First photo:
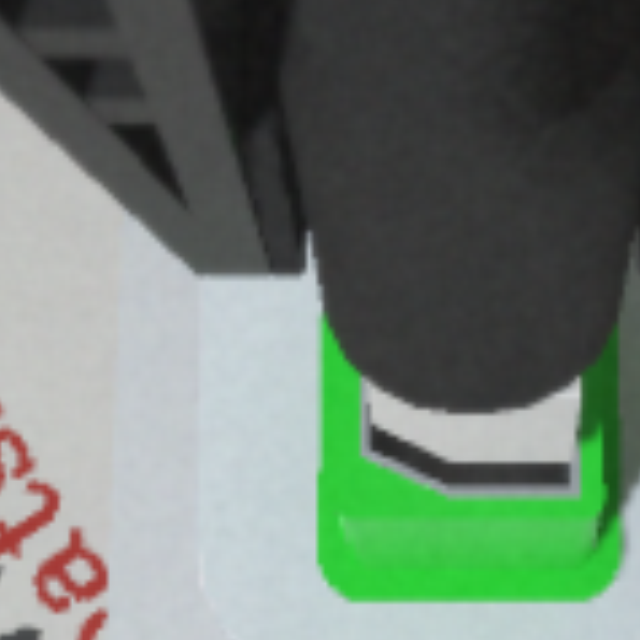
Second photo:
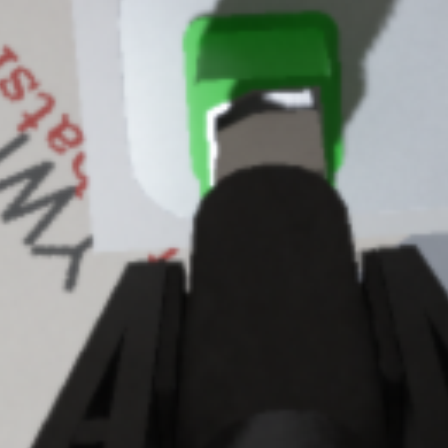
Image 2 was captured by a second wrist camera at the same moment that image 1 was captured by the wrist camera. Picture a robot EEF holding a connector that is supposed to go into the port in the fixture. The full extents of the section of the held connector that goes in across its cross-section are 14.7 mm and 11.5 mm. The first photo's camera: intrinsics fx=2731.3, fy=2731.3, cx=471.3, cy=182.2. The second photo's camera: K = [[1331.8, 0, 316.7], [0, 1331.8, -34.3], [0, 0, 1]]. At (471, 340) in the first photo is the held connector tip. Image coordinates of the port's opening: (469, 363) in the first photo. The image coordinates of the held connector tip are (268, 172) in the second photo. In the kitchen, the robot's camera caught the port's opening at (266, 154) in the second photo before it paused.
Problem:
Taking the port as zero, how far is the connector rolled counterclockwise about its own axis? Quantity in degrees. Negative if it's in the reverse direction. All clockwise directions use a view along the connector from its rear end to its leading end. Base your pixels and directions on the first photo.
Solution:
0

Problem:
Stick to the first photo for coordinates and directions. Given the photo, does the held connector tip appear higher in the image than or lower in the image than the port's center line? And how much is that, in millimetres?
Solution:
0 mm

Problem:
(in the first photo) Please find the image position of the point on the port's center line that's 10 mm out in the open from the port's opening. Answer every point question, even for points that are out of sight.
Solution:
(469, 321)

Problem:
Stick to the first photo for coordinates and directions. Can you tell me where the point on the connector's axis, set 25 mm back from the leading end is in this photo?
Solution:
(471, 213)

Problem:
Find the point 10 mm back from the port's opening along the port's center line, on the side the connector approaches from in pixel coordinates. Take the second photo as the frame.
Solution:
(268, 191)

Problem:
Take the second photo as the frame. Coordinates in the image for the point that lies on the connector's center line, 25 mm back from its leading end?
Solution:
(274, 279)

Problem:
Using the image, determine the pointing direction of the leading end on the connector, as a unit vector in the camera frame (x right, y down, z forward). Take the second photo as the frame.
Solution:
[-0.05, -0.26, 0.96]

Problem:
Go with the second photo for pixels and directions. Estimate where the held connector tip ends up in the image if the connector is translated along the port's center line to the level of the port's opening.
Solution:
(268, 153)

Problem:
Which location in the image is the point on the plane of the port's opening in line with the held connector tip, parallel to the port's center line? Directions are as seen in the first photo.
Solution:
(471, 361)
